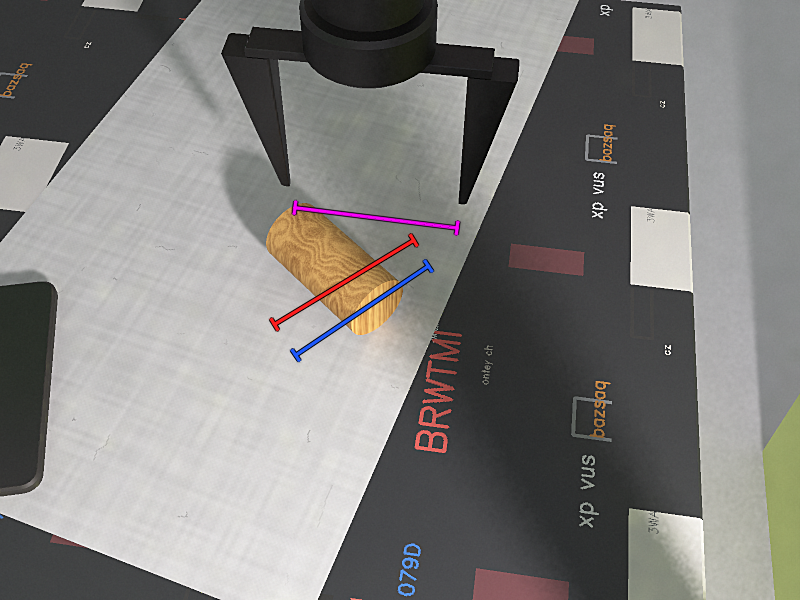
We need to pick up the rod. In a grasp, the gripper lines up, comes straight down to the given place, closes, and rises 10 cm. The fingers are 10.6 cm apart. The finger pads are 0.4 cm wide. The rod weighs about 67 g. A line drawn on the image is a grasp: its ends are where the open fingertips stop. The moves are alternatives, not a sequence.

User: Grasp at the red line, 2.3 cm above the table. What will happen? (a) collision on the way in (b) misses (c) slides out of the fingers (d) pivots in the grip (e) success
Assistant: e

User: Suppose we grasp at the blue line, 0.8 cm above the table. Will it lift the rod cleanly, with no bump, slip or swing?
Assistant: Yes.
